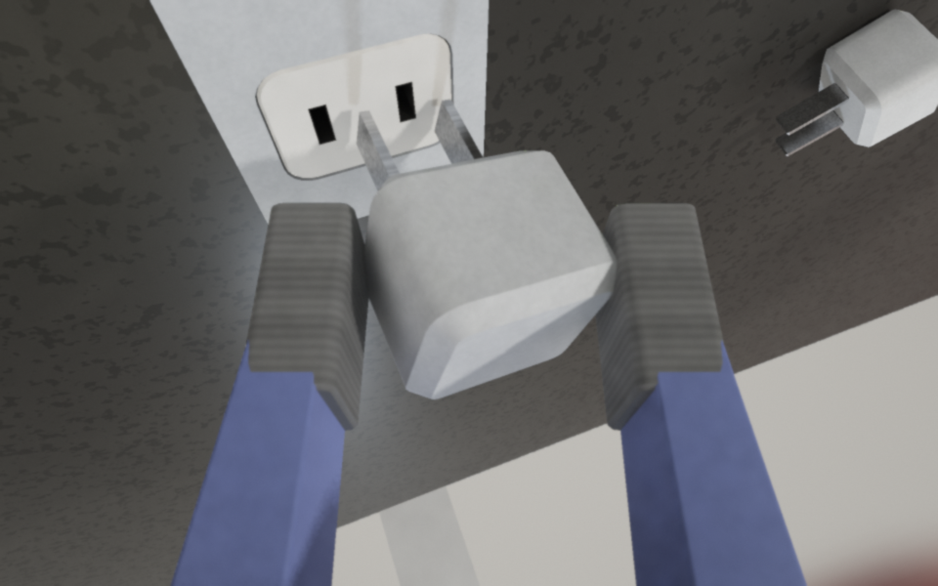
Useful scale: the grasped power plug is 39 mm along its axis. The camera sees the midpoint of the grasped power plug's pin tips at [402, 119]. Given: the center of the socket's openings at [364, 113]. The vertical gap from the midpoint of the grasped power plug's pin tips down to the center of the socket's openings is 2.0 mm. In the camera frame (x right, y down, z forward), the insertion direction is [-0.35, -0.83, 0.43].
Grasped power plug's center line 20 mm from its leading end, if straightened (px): [447, 225]
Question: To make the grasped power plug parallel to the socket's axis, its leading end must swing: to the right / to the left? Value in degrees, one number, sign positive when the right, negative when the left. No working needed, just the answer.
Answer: 3
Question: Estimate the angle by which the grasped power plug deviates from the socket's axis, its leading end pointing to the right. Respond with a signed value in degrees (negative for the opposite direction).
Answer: -3
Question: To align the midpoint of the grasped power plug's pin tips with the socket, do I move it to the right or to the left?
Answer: Left
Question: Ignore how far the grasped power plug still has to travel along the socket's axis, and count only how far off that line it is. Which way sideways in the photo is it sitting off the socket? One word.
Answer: right
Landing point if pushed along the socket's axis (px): [398, 110]
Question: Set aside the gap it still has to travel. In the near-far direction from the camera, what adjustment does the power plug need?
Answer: Move it nearer the camera.
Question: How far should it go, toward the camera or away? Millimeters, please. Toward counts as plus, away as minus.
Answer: +1.8 mm
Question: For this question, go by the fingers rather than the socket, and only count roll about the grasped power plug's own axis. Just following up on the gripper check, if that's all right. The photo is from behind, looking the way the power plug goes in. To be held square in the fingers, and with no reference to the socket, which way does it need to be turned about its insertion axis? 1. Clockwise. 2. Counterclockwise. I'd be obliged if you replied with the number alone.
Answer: 2
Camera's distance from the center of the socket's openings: 9.4 cm
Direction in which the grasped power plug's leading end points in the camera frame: [-0.40, -0.83, 0.39]
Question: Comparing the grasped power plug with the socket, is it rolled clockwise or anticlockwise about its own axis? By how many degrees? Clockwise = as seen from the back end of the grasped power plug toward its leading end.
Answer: Clockwise, 13°
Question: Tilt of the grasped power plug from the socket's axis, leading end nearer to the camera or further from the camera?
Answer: Nearer
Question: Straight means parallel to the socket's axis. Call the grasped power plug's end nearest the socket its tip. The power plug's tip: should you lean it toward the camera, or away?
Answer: away
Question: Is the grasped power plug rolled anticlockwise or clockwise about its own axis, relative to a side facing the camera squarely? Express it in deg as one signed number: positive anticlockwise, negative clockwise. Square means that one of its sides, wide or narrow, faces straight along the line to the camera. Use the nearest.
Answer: -27
